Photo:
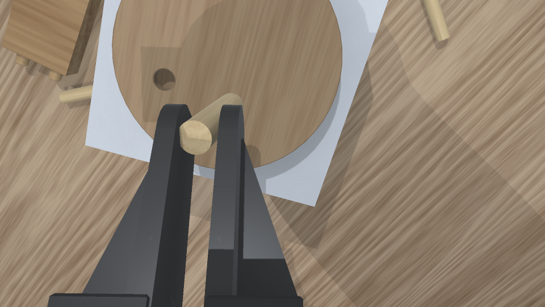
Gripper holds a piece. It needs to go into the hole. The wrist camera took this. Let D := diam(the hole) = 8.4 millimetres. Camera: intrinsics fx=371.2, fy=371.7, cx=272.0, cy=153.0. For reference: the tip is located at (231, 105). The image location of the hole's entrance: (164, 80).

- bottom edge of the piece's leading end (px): (231, 118)
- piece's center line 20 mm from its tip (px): (212, 121)
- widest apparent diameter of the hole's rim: 23 px
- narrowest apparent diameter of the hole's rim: 21 px
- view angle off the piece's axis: 19°
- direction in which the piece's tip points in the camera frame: [0.14, -0.33, 0.93]
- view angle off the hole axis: 18°
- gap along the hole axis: 29.3 mm
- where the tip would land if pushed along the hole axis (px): (240, 91)
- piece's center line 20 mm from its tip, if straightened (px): (222, 120)

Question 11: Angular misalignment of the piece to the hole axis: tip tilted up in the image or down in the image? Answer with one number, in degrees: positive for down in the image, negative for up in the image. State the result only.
-1

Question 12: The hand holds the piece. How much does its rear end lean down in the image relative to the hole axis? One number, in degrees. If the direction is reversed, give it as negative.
1

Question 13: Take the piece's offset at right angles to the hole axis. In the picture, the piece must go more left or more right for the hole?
More left

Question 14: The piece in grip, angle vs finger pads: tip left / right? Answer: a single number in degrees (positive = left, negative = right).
-8

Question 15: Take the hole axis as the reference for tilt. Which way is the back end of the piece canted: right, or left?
It's canted left.

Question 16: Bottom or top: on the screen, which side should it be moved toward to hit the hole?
top

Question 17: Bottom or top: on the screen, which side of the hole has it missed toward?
bottom
